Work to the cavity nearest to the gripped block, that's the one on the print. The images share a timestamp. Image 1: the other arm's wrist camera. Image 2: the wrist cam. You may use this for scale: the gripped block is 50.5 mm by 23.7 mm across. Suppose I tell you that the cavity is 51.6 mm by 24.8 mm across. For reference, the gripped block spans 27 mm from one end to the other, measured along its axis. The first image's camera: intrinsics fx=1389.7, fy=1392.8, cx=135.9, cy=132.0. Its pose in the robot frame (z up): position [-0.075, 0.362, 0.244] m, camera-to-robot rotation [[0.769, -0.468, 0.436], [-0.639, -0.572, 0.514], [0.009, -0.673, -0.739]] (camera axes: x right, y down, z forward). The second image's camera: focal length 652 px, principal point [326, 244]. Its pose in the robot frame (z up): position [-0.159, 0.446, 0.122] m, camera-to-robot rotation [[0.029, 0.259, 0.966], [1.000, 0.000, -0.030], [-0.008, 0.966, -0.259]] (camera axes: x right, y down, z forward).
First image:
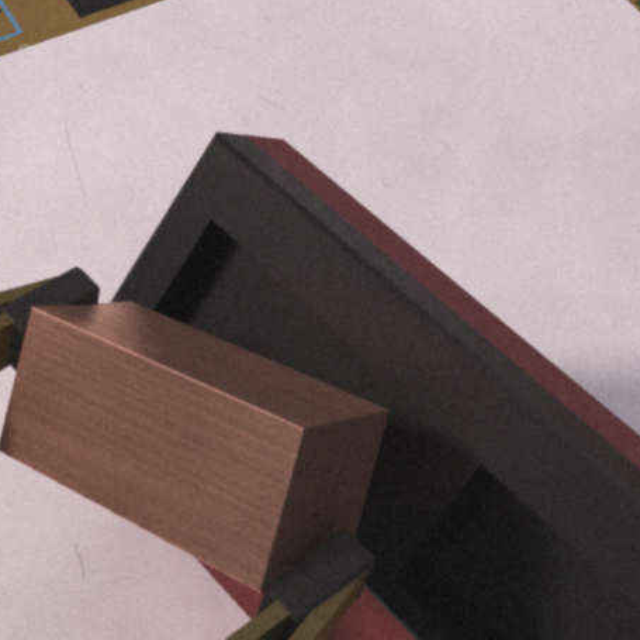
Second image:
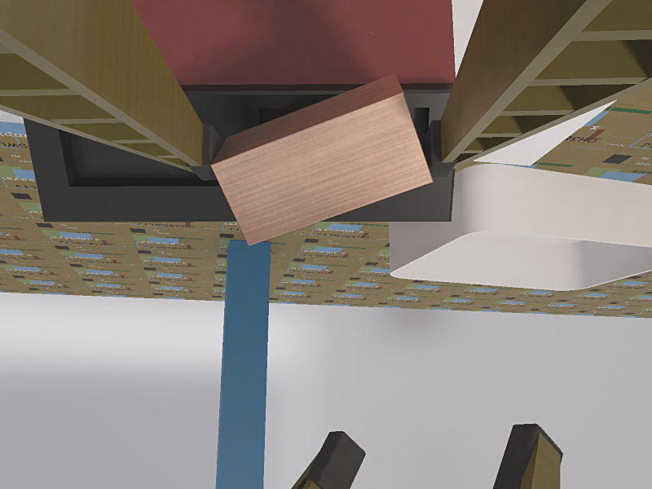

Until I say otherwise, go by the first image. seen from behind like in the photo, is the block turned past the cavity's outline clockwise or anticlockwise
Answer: anticlockwise
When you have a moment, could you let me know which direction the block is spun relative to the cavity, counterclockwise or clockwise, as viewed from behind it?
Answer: Counterclockwise
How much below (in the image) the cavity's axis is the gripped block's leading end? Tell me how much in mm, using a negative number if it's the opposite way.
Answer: 8
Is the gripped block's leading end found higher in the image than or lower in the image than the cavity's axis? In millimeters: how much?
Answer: lower, 8 mm
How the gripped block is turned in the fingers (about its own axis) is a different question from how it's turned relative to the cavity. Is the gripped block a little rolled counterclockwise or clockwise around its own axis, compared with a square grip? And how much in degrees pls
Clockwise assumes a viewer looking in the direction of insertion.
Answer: counterclockwise, 20°
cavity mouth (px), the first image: [274, 368]
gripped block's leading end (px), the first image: [234, 421]
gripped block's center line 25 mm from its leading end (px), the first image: [143, 439]
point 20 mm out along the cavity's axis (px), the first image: [211, 376]
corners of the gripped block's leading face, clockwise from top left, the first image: [131, 301], [390, 410], [349, 557], [98, 432]
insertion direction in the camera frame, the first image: [0.59, 0.07, 0.81]
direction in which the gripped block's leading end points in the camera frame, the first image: [0.59, 0.07, 0.81]
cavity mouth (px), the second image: [343, 147]
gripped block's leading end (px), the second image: [324, 144]
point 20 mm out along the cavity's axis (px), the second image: [343, 167]
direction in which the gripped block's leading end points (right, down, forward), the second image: [0.03, -0.41, 0.91]
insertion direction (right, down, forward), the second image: [0.03, -0.41, 0.91]
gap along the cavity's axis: 15 mm
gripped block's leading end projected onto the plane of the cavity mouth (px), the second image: [326, 131]
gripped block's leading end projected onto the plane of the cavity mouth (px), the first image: [280, 413]
